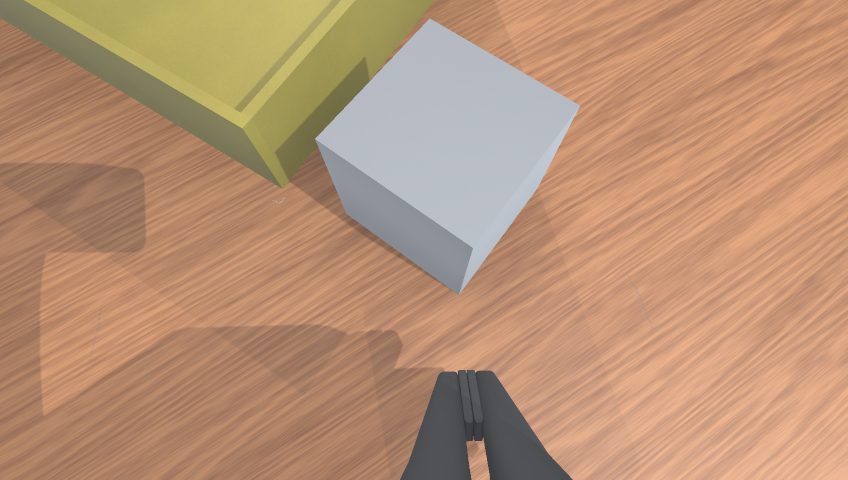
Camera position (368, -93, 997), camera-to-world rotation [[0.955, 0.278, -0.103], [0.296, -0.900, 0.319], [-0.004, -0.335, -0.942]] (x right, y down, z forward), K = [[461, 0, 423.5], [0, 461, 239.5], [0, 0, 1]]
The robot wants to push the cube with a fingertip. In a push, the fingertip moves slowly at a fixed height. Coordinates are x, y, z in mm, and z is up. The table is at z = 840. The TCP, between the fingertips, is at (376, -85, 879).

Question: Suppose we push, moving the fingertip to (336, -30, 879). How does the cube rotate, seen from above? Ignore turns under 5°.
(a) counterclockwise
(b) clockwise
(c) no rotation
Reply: b

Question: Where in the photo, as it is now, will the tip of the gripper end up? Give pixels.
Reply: (385, 151)

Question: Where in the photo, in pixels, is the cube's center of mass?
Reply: (445, 167)
